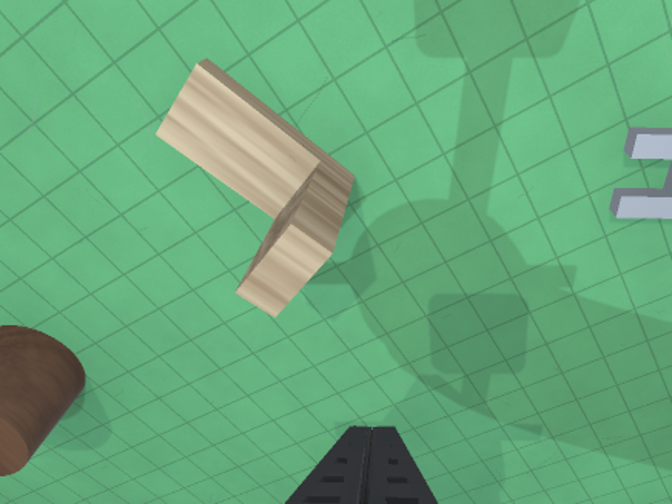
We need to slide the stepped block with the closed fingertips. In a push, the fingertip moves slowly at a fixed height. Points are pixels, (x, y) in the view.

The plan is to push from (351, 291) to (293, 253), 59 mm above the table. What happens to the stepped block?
It slides along with almost no turn.
